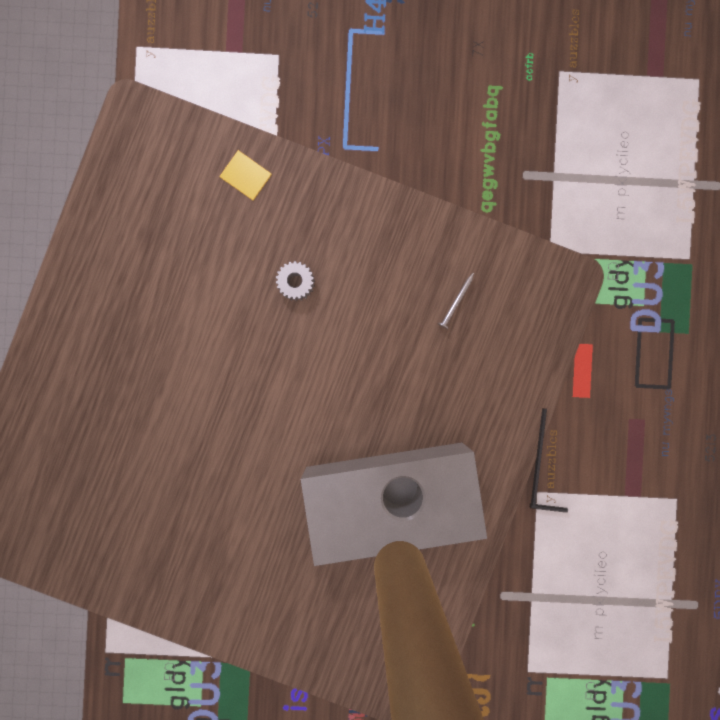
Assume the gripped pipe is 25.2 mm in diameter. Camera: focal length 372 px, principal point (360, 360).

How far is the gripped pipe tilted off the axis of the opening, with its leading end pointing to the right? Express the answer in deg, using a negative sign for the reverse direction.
-1
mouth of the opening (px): (403, 498)
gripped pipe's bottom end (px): (399, 566)
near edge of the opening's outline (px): (398, 479)
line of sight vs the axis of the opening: 22°
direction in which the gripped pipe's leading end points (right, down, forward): [-0.03, -0.01, 1.00]
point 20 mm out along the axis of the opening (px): (407, 510)
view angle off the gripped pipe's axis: 30°
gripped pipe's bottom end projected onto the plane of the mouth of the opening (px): (386, 503)
